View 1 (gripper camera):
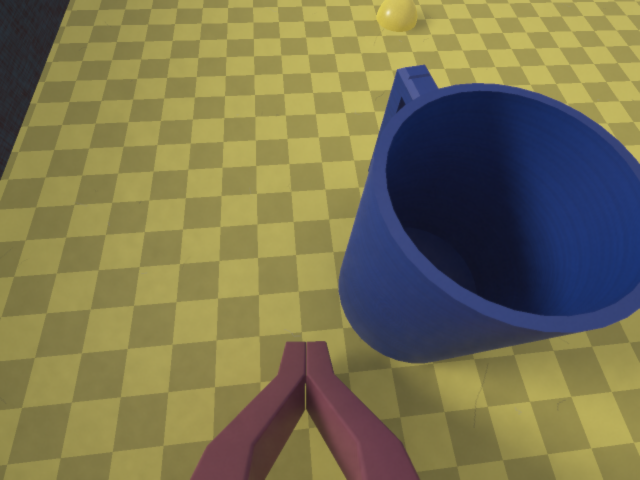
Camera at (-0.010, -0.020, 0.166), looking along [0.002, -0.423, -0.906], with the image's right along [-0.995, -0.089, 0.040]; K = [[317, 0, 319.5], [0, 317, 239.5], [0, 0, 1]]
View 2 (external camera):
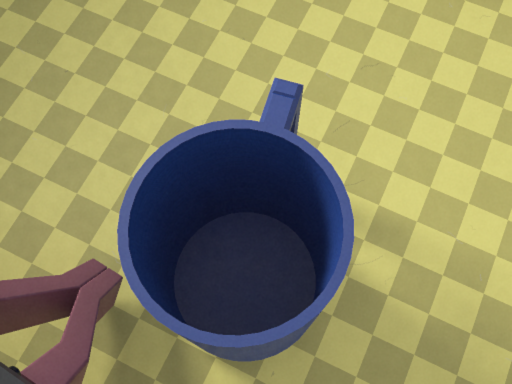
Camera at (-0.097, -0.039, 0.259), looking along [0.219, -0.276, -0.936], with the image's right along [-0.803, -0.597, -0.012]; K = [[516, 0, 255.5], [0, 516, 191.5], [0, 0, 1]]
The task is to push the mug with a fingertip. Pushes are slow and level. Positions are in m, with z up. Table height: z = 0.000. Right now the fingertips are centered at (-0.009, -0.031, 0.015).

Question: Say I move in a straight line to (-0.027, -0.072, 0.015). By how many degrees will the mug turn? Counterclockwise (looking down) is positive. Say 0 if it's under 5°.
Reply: -14
